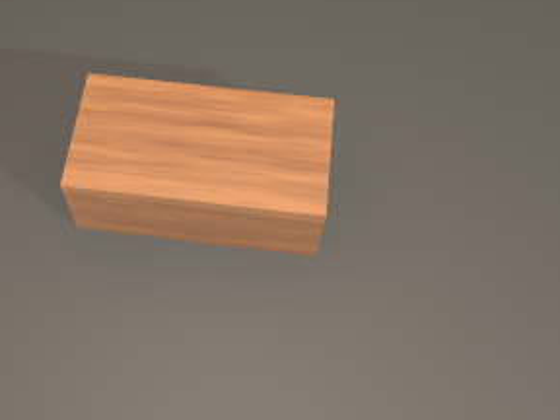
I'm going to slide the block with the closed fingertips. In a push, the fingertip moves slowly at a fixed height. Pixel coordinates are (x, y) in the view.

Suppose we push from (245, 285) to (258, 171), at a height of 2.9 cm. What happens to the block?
It slides, and turns counterclockwise by about 20° (seen from above).
